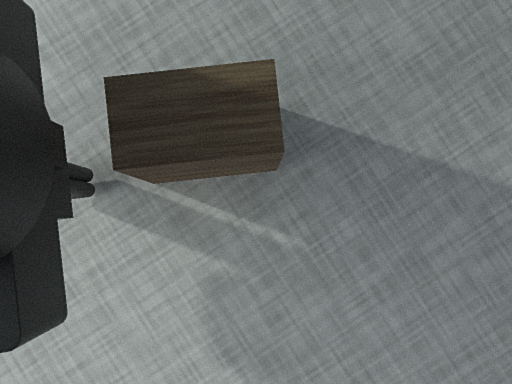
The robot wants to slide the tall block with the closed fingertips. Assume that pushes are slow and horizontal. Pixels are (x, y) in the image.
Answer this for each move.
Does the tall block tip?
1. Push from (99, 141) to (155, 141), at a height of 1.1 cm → No
